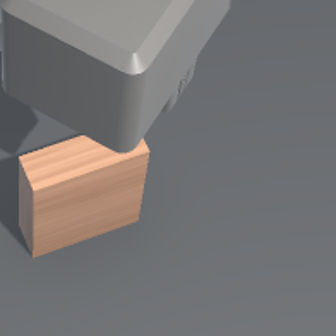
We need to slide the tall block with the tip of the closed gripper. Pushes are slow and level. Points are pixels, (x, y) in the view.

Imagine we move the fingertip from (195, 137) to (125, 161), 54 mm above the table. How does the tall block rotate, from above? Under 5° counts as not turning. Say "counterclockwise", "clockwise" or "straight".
straight

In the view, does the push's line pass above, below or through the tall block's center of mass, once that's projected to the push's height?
Through it

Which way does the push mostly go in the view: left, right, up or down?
left
